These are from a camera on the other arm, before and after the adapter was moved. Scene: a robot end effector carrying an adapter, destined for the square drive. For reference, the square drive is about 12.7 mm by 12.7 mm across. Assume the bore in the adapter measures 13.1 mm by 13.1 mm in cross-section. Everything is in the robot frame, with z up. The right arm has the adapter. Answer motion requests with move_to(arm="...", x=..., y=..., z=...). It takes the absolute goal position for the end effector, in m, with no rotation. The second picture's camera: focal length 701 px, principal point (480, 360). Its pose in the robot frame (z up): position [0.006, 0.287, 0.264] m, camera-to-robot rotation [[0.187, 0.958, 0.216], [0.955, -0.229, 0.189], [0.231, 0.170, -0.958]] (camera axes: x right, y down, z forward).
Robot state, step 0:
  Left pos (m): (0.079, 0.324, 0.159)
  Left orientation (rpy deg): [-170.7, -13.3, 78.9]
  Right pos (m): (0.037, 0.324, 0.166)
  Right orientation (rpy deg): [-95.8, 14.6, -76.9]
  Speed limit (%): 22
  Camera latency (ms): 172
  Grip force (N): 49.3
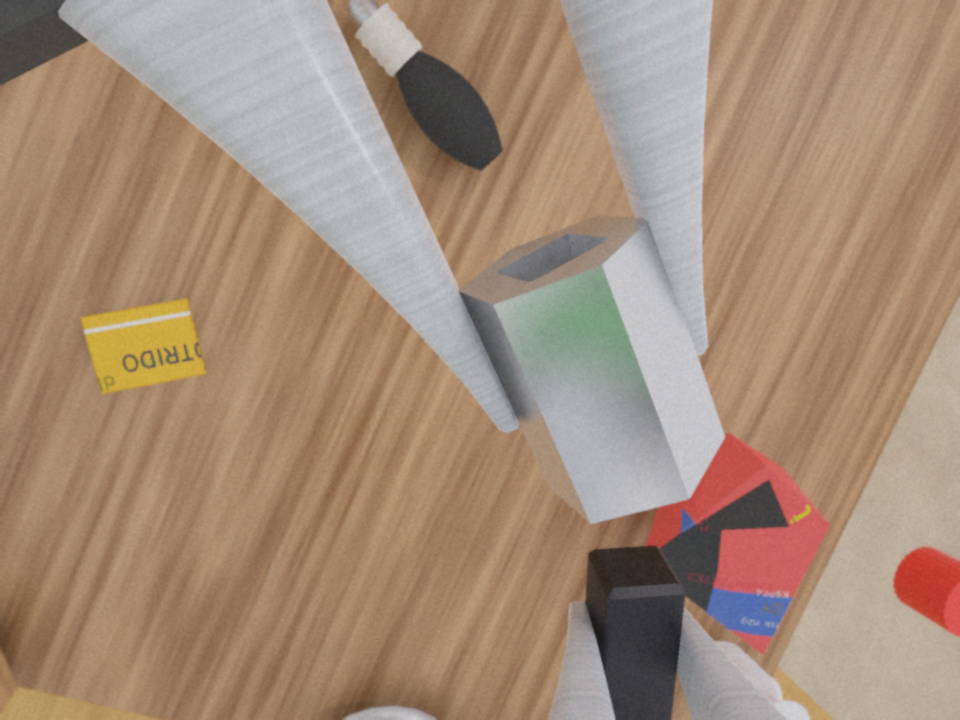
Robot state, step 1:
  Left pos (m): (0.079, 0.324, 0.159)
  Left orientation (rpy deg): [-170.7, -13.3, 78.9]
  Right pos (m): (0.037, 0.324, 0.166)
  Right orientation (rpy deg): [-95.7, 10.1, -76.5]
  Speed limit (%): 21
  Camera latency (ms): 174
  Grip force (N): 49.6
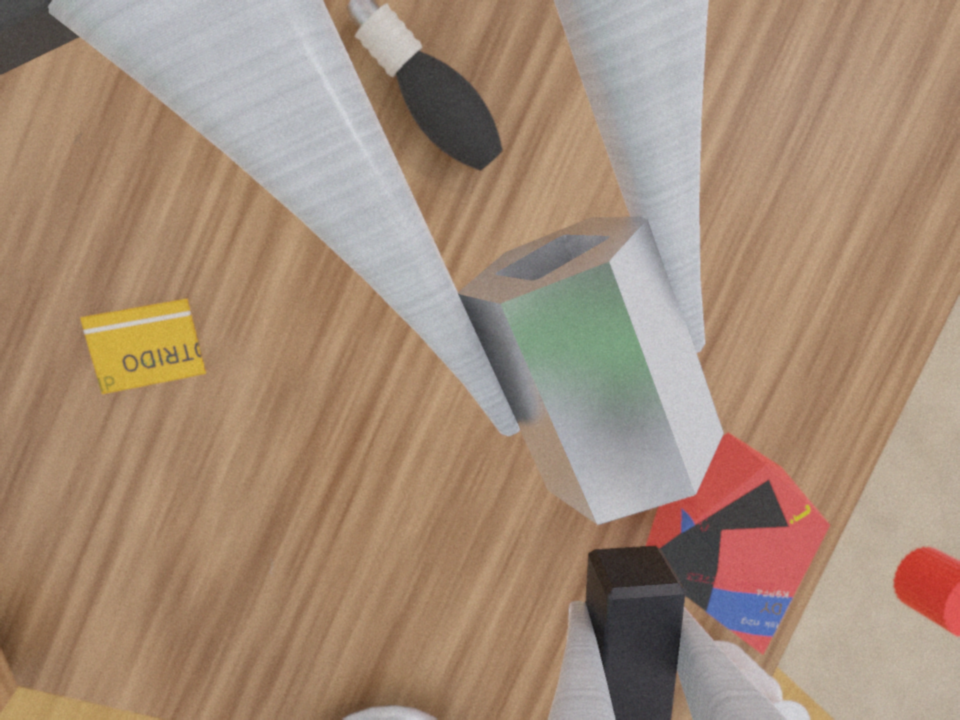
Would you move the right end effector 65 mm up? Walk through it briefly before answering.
Now at (0.037, 0.324, 0.166)
Move by (0.000, 0.000, 0.065)
x: 0.037 + 0.000 = 0.037
y: 0.324 + 0.000 = 0.324
z: 0.166 + 0.065 = 0.231
=> move_to(arm="right", x=0.037, y=0.324, z=0.231)
